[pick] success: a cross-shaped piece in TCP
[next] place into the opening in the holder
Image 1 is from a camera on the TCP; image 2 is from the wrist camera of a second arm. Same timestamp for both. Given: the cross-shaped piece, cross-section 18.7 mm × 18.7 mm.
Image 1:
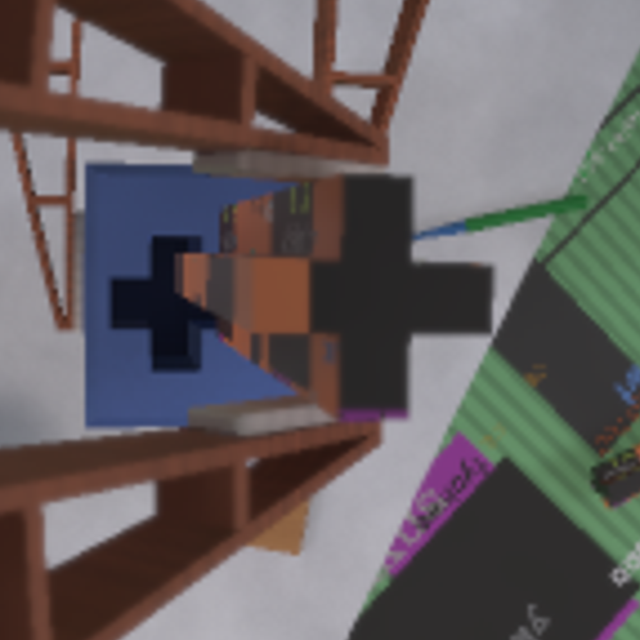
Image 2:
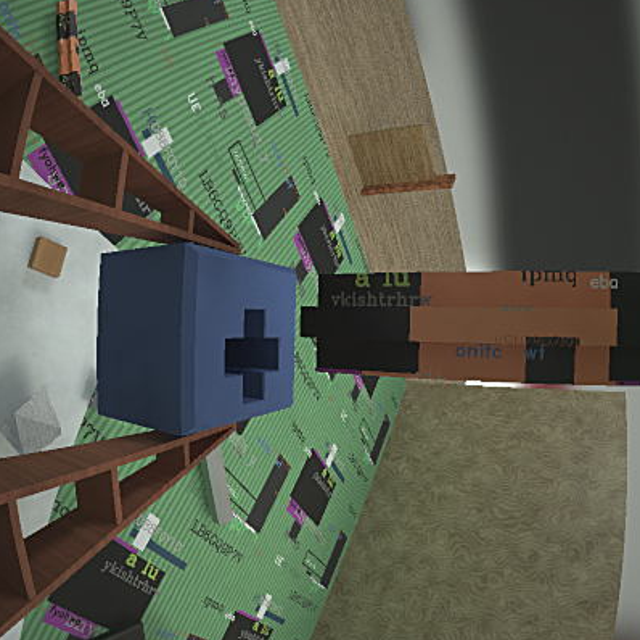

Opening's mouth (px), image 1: [175, 303]
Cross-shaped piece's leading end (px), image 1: [237, 273]
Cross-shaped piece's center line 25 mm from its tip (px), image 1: [260, 277]
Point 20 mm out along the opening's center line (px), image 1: [185, 309]
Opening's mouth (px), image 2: [254, 355]
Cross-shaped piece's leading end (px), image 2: [323, 323]
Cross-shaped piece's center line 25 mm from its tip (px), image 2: [449, 326]
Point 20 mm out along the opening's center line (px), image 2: [333, 361]
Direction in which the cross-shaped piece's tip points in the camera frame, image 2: [-0.92, -0.01, 0.39]
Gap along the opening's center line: 20.1 mm
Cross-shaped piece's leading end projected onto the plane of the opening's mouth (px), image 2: [241, 321]
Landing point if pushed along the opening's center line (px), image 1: [223, 270]
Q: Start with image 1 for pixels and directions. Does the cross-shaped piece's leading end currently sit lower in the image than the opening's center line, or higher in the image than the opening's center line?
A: Higher
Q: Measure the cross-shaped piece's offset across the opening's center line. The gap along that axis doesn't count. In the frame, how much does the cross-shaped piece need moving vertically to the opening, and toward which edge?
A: 5.1 mm, toward the bottom edge
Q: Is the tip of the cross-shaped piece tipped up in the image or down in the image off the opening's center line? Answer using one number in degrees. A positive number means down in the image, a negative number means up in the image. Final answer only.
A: 0
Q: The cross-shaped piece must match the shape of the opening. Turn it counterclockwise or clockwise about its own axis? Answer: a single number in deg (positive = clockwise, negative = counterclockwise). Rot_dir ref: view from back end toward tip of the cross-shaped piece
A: -1
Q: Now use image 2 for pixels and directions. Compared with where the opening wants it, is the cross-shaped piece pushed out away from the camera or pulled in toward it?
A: Pulled in
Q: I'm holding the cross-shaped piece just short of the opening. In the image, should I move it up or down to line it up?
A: down
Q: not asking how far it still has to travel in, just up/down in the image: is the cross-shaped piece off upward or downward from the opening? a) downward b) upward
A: b
